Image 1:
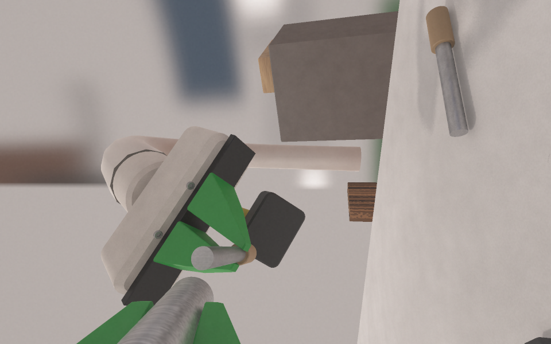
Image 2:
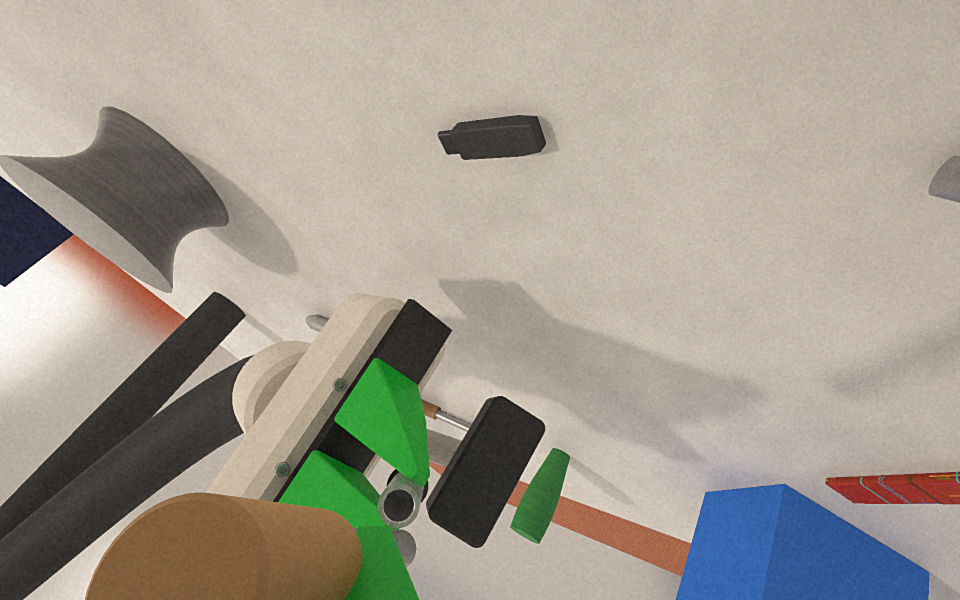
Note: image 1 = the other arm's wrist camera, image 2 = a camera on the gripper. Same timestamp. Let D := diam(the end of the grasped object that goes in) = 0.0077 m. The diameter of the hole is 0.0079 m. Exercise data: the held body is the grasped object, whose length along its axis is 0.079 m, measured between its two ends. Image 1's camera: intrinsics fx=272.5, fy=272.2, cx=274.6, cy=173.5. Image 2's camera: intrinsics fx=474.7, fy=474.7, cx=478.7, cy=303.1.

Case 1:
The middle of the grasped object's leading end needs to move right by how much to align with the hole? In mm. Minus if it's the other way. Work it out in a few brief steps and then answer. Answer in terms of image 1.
Tip at [202, 258], hole at [190, 299]
Gap along the axis ≈ 24.1 mm
Pushed straight in, it lands at [179, 282]
Its miss has a component of 11.7 px left
Scale that way ≈ 4.19 px/mm
Offset = 11.7 / 4.19 = 2.8 mm
Final answer: 2.8

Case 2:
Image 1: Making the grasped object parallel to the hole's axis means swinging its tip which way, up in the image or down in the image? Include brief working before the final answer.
Tip at [202, 258]
50 mm back along its center line: [236, 254]
If it were straight, that would be at [224, 234]
The difference has a component of 19.5 px down in the image
At about 1.99 px/mm, that's 19.5 / 1.99 = 9.8 mm
Its rear end leans asin(9.8 / 50) = 11° that way, so its tip points up in the image
Final answer: down

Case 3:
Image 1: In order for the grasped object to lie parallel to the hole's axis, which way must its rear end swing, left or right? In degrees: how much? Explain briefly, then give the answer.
Tip at [202, 258]
50 mm back along its center line: [236, 254]
If it were straight, that would be at [224, 234]
The difference has a component of 12.8 px right
At about 1.97 px/mm, that's 12.8 / 1.97 = 6.5 mm
Its rear end leans asin(6.5 / 50) = 7° that way, so its tip points left
Final answer: left, 7°

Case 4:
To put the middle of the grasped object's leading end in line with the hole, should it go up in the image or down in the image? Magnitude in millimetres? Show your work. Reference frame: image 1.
Tip at [202, 258], hole at [190, 299]
Gap along the axis ≈ 24.1 mm
Pushed straight in, it lands at [179, 282]
Its miss has a component of 17.5 px up in the image
Scale that way ≈ 4.24 px/mm
Offset = 17.5 / 4.24 = 4.1 mm
Final answer: down, 4.1 mm
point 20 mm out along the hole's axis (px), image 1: [208, 274]
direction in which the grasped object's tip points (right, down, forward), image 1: [-0.09, -0.26, -0.96]
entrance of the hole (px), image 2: [398, 505]
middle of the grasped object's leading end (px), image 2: [398, 549]
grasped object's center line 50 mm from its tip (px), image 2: [322, 563]
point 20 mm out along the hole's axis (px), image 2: [391, 522]
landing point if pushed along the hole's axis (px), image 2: [406, 524]

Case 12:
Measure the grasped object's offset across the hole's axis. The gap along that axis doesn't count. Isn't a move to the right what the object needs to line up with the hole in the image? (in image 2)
No

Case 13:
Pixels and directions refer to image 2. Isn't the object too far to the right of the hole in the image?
Yes
